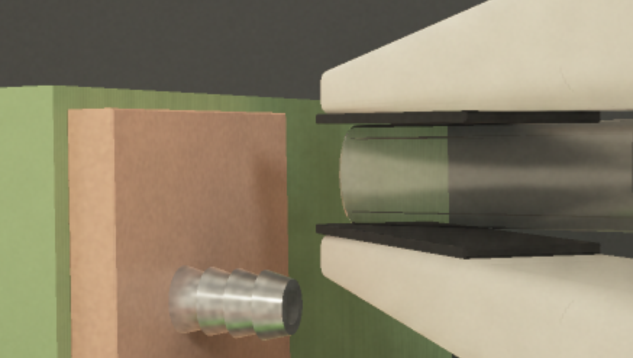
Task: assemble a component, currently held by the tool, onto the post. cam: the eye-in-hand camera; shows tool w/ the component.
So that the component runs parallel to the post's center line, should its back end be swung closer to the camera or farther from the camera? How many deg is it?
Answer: Closer, 2°

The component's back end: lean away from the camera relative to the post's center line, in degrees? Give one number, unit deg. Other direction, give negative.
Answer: +2

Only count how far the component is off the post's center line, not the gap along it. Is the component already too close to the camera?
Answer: No
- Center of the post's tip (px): (292, 306)
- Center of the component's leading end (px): (354, 174)
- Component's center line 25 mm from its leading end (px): (614, 175)
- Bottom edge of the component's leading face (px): (353, 224)
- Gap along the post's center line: 5 mm
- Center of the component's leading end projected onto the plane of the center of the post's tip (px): (305, 174)
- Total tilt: 2°
